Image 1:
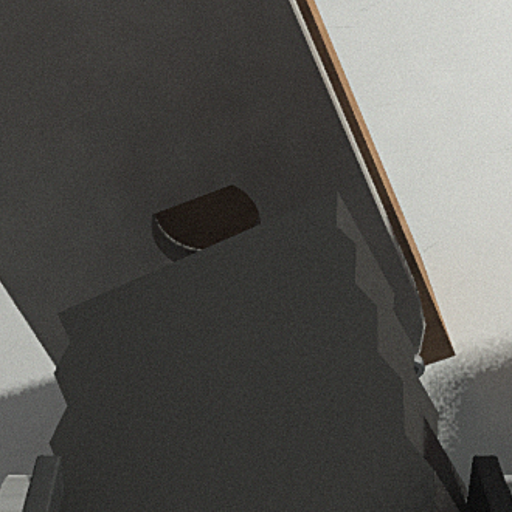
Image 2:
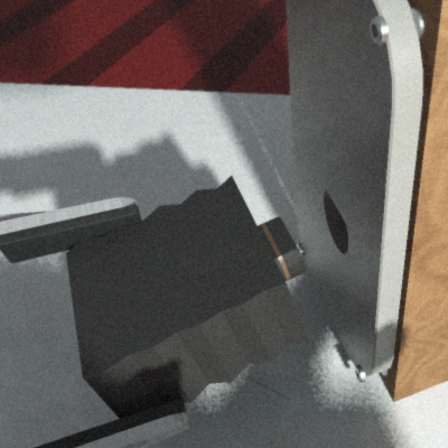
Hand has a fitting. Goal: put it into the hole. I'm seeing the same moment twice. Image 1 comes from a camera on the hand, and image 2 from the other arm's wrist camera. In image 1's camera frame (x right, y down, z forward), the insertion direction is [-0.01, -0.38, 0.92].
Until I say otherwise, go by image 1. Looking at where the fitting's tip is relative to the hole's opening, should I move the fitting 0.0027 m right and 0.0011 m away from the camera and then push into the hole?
No. That move goes the wrong way. Tilt the fitting's rear end 7 deg left and 9 deg towards the camera, pivoting on its leading end. Turn it 3 deg clockwise, as seen from its rear end. Move the fitting 0.0027 m left and 0.0011 m away from the camera. Then slide it straight in.
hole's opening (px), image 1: (206, 226)
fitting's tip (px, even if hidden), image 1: (224, 269)
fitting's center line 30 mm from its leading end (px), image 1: (258, 484)
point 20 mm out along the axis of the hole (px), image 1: (202, 318)
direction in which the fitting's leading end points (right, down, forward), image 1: [-0.12, -0.52, 0.85]
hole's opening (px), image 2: (335, 221)
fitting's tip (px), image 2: (292, 243)
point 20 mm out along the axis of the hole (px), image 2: (253, 244)
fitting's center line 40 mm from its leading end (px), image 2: (119, 323)
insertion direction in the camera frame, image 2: [0.91, -0.23, 0.34]
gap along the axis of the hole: 0.0116 m
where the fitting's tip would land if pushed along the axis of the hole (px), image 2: (340, 229)
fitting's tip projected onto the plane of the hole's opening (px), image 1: (224, 219)
